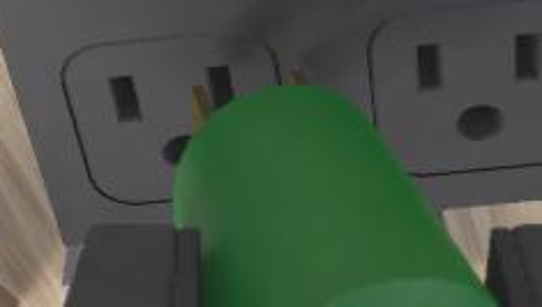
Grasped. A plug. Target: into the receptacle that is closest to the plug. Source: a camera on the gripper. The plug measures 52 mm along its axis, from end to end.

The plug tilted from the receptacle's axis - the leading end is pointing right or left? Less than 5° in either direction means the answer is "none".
Left
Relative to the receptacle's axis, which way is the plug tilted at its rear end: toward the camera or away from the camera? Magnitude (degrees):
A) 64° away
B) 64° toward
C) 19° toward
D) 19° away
C
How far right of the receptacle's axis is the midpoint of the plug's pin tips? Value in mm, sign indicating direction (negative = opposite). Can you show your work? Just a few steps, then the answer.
Leading end at (248, 137), receptacle at (180, 122)
Gap along the axis ≈ 5.2 mm
Pushed straight in, it lands at (247, 106)
Its miss has a component of 67.3 px right
Scale that way ≈ 7.55 px/mm
Offset = 67.3 / 7.55 = 8.9 mm
Answer: 8.9
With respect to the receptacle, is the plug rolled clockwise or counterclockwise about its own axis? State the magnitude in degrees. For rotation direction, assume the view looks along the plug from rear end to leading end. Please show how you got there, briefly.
Across its leading end, its midline runs from (193, 146) to (301, 128)
Matched to the receptacle, that would run from (194, 152) to (300, 122)
So it's rolled about 7° clockwise
Answer: 7° clockwise
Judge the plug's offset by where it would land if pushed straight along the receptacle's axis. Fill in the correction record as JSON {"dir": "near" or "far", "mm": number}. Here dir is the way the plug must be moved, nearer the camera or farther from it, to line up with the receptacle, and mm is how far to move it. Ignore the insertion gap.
{"dir": "far", "mm": 3.1}
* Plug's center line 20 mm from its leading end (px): (290, 229)
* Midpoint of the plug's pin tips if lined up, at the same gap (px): (178, 153)
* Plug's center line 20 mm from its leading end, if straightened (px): (250, 279)
